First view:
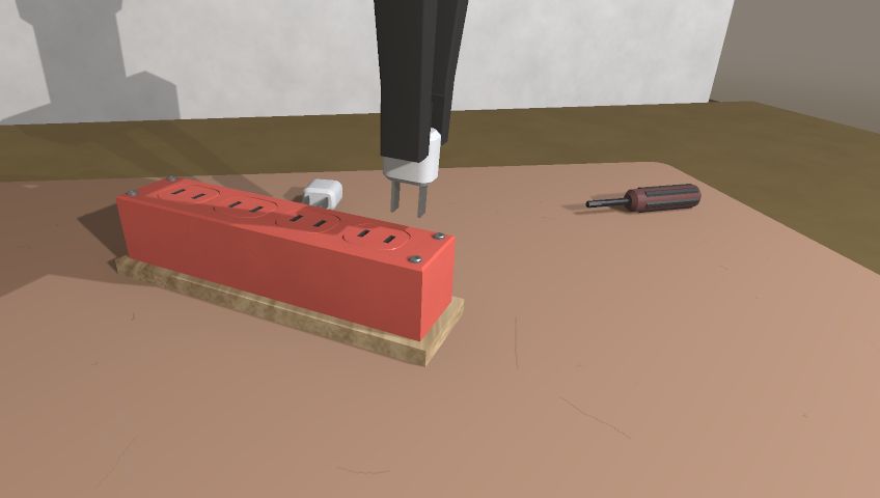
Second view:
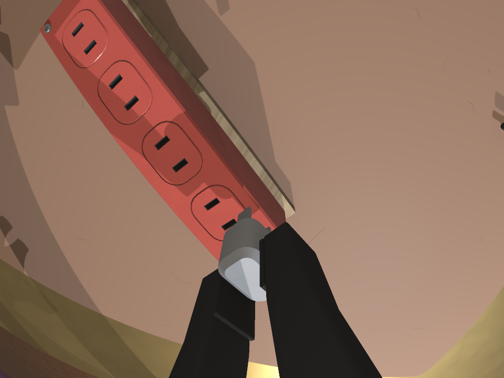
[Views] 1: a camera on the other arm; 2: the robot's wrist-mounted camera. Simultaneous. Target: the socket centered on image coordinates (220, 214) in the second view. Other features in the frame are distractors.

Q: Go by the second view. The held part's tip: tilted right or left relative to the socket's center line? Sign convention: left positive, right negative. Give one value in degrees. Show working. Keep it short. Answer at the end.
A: Tip at [254, 221]
30 mm back along its center line: [253, 265]
If it were straight, that would be at [250, 263]
The difference has a component of 3.3 px right
At about 3.0 px/mm, that's 3.3 / 3.0 = 1.1 mm
Its rear end leans asin(1.1 / 30) = 2° that way, so its tip points left
Answer: +2
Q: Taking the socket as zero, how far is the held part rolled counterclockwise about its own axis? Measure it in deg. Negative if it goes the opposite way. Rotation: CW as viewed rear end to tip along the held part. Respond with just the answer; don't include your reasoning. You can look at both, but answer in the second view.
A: +4
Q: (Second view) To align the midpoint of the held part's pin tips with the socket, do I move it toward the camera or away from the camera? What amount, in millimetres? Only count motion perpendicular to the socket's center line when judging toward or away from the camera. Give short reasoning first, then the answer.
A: The second view: tip at [254, 221], socket at [220, 214]
The first view: tip at [407, 212], socket at [376, 236]
Let g be the gap along the axis, d the offset away from the second view's camera, and s the offset to the right in the second view
s ≈ 15.4 mm
In the second view it looks -1.9 mm out along the axis: 0.48 g + 0.87 d - 0.11 s = -1.9
In the first view it looks 10.4 mm out along the axis: 0.91 g - 0.41 d + 0.09 s = 10.4
Solving: g = 7.8 mm, d = -4.6 mm
Answer: Away, 4.6 mm
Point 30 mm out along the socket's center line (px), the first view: [375, 170]
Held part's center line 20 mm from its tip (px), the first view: [410, 169]
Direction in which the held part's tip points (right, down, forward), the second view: [0.02, -0.39, 0.92]
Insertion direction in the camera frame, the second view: [0.05, -0.37, 0.93]
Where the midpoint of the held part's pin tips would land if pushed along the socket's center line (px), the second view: [255, 213]
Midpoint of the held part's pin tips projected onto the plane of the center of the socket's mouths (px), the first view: [407, 228]
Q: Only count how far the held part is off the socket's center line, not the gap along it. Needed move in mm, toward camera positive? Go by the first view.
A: 8.2 mm
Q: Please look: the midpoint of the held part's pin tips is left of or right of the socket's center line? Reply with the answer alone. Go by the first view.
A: Right
